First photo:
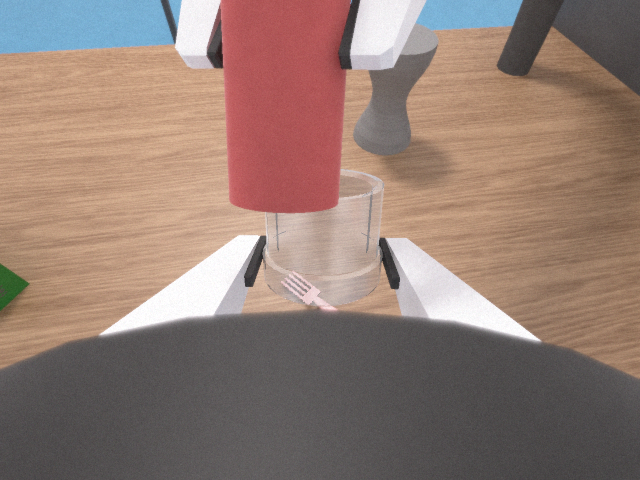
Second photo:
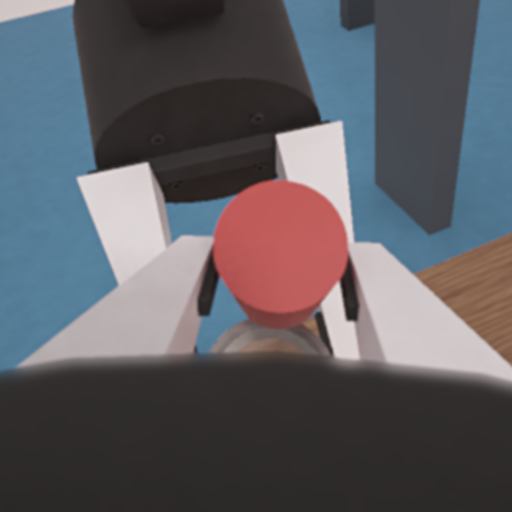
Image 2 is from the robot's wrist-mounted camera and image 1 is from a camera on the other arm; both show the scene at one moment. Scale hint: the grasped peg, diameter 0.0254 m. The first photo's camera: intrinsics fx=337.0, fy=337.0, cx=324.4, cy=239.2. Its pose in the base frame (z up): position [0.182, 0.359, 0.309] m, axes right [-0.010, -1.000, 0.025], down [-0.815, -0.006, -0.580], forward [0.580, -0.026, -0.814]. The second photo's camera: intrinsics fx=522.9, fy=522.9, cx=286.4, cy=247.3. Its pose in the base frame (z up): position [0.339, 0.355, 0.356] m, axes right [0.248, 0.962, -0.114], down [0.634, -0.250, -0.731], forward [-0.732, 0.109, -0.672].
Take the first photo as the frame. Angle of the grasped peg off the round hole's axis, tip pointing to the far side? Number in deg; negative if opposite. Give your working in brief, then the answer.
If it were straight, the grasped peg would be seen about 72° from end-on
It's seen about 78° from end-on
Its back end leans 78 - 72 = 6° to the far side, so its tip points to the near side
Answer: -6

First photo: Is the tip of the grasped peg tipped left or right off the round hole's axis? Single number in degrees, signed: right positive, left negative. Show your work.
Tip at [284, 199]
30 mm back along its center line: [286, 58]
If it were straight, that would be at [280, 55]
The difference has a component of 5.3 px right
At about 4.94 px/mm, that's 5.3 / 4.94 = 1.1 mm
Its back end leans asin(1.1 / 30) = 2° that way, so its tip points left
Answer: -2

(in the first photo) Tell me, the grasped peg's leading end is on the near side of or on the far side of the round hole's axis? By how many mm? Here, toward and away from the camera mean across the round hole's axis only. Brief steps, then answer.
Tip at [284, 199], round hole at [323, 181]
Gap along the axis ≈ 2.2 mm
Pushed straight in, it lands at [285, 208]
Its miss has a component of 26.8 px to the near side
Scale that way ≈ 1.08 px/mm
Offset = 26.8 / 1.08 = 24.8 mm
Answer: near side, 24.8 mm

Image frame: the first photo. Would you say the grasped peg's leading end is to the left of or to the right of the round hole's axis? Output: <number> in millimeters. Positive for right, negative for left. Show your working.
Tip at [284, 199], round hole at [323, 181]
Gap along the axis ≈ 2.2 mm
Pushed straight in, it lands at [285, 208]
Its miss has a component of 38.1 px left
Scale that way ≈ 3.66 px/mm
Offset = 38.1 / 3.66 = 10.4 mm
Answer: -10.4
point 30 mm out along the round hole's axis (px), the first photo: [325, 72]
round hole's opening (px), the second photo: [269, 382]
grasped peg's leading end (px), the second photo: [278, 284]
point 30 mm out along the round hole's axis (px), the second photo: [268, 372]
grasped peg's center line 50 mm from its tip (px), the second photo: [280, 246]
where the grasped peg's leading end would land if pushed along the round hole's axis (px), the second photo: [278, 286]

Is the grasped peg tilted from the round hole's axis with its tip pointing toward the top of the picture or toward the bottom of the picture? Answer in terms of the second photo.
up

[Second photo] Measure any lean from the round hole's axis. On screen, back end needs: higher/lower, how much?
Higher, 6°
